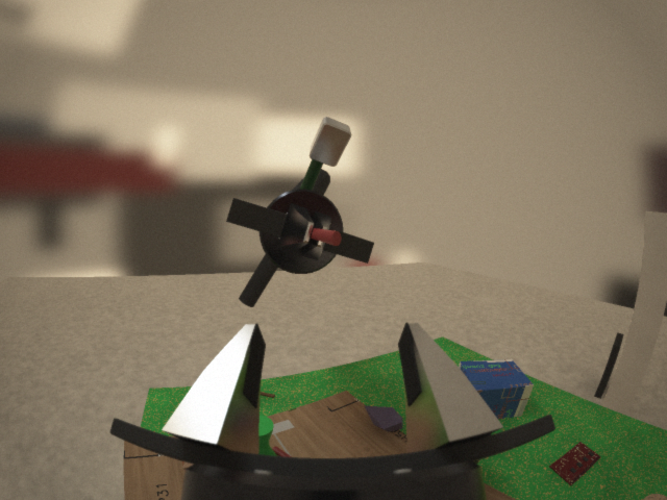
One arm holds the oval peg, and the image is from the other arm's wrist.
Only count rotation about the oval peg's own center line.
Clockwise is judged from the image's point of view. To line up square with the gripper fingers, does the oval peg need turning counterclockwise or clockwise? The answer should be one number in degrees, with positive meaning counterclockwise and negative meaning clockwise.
-16
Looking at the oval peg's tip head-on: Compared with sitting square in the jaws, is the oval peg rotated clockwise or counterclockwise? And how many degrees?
counterclockwise, 16 degrees
